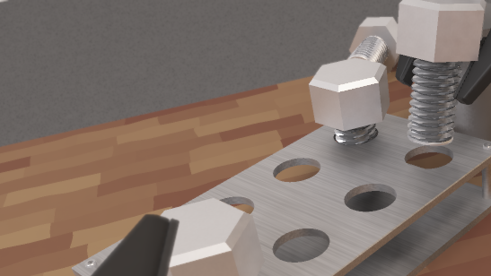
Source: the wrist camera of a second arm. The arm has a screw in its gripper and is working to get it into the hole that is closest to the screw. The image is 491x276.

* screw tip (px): (430, 138)
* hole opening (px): (429, 156)
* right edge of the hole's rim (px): (453, 154)
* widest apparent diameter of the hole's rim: 49 px
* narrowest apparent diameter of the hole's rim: 23 px
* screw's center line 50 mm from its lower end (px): (442, 12)

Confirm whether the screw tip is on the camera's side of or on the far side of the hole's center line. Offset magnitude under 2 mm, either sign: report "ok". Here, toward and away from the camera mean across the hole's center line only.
ok

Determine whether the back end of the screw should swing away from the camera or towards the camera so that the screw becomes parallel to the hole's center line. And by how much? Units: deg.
towards, 7°

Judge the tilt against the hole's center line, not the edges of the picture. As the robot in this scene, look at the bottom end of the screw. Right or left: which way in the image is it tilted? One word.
left
